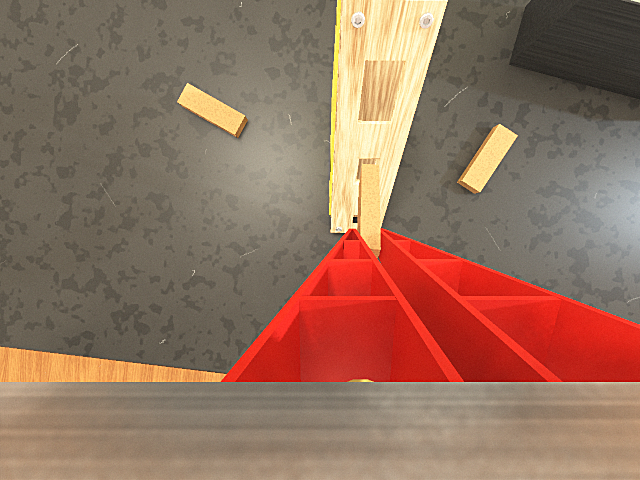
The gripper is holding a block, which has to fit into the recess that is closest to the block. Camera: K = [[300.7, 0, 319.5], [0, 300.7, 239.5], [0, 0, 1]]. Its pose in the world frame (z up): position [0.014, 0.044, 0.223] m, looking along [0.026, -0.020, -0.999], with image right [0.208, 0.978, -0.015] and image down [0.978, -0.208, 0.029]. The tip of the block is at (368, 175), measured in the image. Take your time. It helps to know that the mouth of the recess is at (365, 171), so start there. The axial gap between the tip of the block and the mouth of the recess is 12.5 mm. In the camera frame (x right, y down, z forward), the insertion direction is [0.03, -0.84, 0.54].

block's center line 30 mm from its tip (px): (367, 224)
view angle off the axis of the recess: 45 deg
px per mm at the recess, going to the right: 1.9
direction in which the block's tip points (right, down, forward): [0.09, -0.83, 0.55]
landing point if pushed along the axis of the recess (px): (366, 158)
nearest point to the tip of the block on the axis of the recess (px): (367, 189)
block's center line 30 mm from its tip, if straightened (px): (372, 225)
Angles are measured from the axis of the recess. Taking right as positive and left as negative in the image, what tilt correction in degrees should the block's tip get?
-4°
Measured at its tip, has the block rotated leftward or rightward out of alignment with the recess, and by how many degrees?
Rightward, 4°
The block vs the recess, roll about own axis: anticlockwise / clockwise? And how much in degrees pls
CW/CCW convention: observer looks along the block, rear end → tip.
0 deg
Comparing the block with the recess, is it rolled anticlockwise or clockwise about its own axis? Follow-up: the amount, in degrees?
0 deg
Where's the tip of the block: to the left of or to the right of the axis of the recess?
right
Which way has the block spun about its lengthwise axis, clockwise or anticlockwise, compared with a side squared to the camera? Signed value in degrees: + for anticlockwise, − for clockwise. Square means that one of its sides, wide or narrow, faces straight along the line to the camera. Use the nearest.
-7
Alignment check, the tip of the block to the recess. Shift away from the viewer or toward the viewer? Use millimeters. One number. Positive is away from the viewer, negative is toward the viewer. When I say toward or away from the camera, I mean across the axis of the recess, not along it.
9.4
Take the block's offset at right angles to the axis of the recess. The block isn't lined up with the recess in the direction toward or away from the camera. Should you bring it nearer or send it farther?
Farther
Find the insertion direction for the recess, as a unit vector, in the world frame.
[-0.80, 0.19, -0.57]
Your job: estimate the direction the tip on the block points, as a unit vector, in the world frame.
[-0.78, 0.25, -0.58]
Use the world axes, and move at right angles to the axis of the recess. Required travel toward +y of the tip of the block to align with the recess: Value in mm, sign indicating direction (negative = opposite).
-0.5
